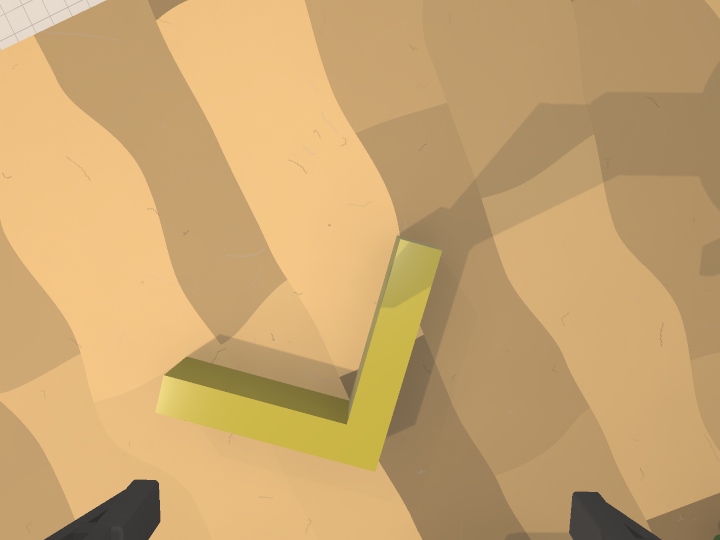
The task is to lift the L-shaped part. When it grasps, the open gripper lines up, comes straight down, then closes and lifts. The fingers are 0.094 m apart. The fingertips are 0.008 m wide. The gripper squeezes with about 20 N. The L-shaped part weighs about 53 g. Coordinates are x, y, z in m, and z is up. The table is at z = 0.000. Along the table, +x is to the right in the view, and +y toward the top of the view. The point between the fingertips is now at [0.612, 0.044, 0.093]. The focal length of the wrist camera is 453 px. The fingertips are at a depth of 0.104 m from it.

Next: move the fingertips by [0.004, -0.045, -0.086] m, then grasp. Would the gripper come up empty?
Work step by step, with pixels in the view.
Open fingertips: [266, 469] and [484, 475]
Their height above the table: 0.007 m
Way in: clear.
Between the pads: nothing. They close 0.006 m to the side of it.
Answer: Yes.

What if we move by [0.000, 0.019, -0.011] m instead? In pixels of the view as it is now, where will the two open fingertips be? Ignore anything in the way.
[175, 402] and [555, 411]

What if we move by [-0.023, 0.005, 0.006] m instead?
[43, 495] and [477, 507]

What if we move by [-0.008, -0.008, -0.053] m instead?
[208, 423] and [478, 430]

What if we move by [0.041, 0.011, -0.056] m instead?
[348, 371] and [620, 377]

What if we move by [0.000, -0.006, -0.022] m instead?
[197, 469] and [533, 477]
